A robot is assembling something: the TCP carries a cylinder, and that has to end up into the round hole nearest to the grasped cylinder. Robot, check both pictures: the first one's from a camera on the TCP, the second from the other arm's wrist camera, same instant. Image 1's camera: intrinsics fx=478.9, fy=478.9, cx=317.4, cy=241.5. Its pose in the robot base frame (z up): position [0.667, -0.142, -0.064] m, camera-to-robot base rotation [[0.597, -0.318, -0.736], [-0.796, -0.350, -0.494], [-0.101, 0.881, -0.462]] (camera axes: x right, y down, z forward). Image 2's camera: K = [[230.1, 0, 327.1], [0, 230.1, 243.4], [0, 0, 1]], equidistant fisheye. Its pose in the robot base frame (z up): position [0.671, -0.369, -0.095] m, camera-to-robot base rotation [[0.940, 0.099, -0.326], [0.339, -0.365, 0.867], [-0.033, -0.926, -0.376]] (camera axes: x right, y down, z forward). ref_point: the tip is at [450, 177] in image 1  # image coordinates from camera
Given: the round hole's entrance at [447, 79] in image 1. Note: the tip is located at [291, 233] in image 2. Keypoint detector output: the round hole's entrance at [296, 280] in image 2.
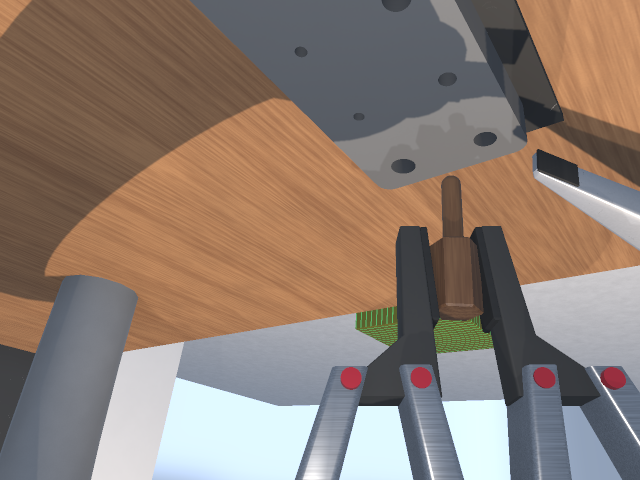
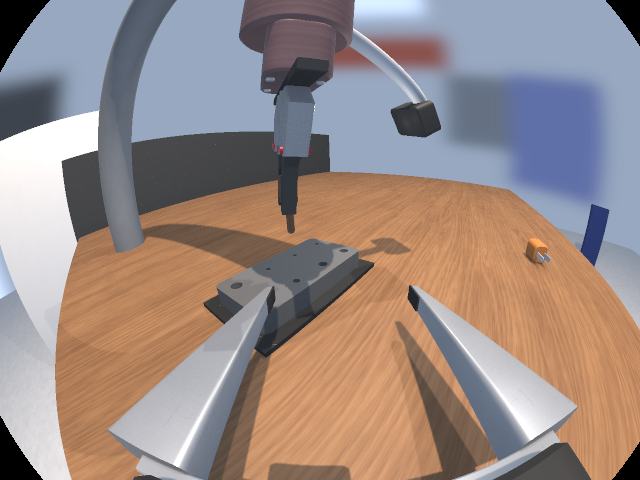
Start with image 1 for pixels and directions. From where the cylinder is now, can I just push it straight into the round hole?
Yes. It's lined up and straight, so guide it straight in.
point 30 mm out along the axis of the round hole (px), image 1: [449, 152]
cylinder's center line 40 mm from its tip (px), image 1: [456, 308]
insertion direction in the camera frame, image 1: [0.10, -0.88, 0.46]
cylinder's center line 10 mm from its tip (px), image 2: [290, 219]
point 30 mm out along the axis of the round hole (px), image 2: [292, 245]
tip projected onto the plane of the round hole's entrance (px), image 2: [296, 280]
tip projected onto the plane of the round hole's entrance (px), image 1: [447, 79]

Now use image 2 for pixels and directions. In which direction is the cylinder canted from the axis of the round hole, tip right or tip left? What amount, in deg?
0°
